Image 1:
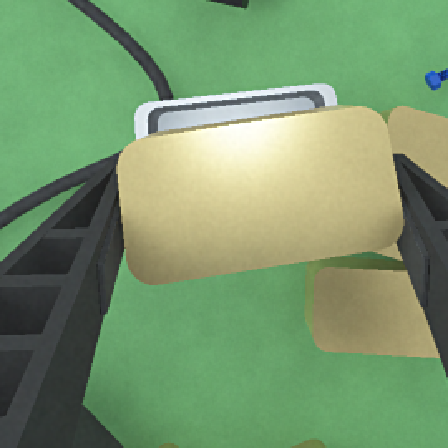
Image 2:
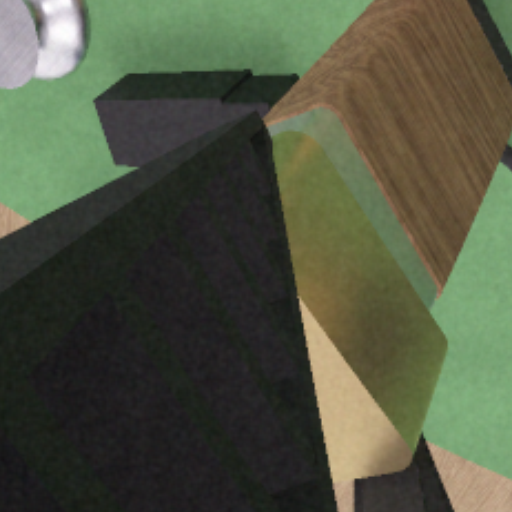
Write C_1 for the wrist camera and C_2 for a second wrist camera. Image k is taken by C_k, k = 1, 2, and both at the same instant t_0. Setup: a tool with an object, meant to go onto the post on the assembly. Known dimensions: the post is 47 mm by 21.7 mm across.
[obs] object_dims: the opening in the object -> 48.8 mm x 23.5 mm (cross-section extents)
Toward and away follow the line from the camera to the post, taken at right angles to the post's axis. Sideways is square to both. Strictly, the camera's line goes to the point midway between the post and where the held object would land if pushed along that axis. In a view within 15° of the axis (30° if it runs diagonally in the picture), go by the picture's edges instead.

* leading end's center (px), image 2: (325, 267)
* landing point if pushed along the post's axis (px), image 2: (328, 262)
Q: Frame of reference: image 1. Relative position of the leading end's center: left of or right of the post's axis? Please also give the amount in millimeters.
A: 3.8 mm right
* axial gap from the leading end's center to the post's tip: 1.5 mm
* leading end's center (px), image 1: (256, 176)
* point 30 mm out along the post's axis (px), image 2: (222, 396)
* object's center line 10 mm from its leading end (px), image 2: (306, 302)
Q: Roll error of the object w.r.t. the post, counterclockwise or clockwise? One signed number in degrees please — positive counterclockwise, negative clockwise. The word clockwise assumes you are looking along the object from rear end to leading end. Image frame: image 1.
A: 2
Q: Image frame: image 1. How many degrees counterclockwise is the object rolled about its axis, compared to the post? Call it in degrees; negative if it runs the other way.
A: 2
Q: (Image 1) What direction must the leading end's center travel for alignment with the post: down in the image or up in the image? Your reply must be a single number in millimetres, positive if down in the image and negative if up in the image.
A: -7.7
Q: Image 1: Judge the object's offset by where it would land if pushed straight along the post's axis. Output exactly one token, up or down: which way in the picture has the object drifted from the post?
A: down
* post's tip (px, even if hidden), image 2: (301, 283)
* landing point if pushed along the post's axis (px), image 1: (256, 175)
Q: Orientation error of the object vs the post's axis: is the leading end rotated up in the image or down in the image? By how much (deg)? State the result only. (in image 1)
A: 5° up
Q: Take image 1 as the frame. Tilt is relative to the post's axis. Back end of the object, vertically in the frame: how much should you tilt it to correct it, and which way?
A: 5°, up
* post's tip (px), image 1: (239, 140)
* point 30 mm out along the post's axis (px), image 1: (240, 137)
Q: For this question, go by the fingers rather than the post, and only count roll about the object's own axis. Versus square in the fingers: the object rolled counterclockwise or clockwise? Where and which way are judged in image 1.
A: counterclockwise
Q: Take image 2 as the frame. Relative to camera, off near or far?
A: Near
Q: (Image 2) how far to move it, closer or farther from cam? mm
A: farther, 8.4 mm
